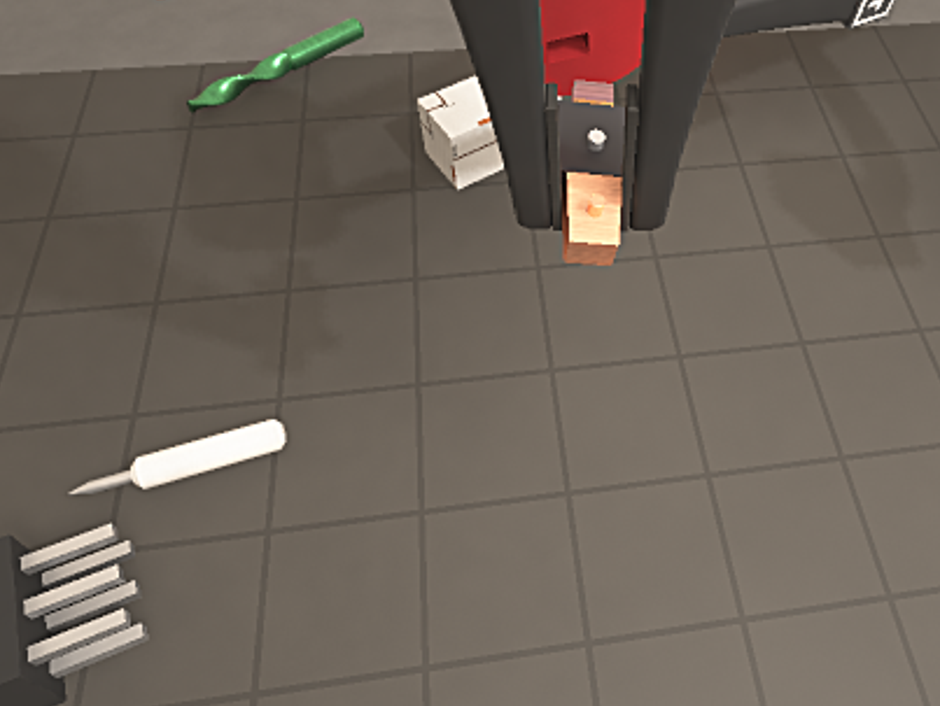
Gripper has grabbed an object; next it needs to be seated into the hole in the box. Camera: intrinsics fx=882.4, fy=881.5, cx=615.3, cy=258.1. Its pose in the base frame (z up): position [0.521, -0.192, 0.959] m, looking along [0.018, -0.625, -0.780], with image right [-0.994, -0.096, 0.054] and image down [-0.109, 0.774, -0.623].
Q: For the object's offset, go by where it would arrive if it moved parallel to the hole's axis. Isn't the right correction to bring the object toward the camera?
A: Yes
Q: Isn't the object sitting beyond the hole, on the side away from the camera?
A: Yes
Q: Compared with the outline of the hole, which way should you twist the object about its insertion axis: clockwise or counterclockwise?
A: Twist it counterclockwise.
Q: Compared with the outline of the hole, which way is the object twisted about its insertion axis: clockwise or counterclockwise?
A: It's twisted clockwise.
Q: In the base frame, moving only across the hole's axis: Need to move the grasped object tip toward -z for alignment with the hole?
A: no
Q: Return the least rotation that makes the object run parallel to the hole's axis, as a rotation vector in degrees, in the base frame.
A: [3, 3, 16]
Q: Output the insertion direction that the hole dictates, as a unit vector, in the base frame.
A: [0.38, -0.92, 0.09]
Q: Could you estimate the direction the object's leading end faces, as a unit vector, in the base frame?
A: [0.11, -0.98, 0.16]
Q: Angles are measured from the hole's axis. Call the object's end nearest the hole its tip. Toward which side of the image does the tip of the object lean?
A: Right
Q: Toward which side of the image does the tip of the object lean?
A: Right
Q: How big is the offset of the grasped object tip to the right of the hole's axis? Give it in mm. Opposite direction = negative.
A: 1.4
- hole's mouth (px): [568, 48]
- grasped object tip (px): [592, 90]
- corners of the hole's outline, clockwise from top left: [546, 42], [588, 32], [589, 54], [549, 63]
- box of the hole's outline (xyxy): [546, 32, 589, 63]
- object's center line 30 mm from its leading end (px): [591, 221]
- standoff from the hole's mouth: 8.3 mm
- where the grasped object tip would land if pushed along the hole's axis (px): [580, 60]
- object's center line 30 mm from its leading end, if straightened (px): [638, 210]
